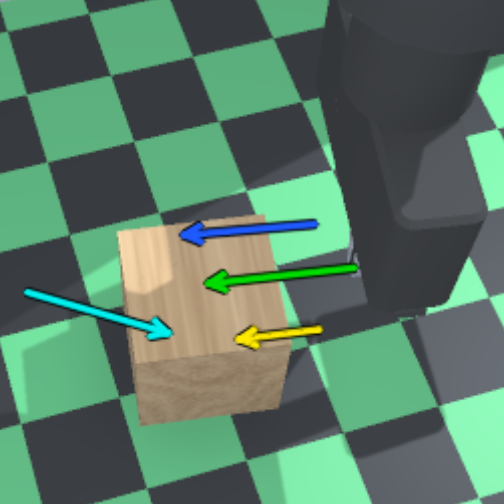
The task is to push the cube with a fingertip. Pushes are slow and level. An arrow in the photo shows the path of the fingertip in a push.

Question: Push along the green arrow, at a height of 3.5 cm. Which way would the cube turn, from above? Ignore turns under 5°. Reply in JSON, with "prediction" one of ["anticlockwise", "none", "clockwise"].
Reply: {"prediction": "anticlockwise"}
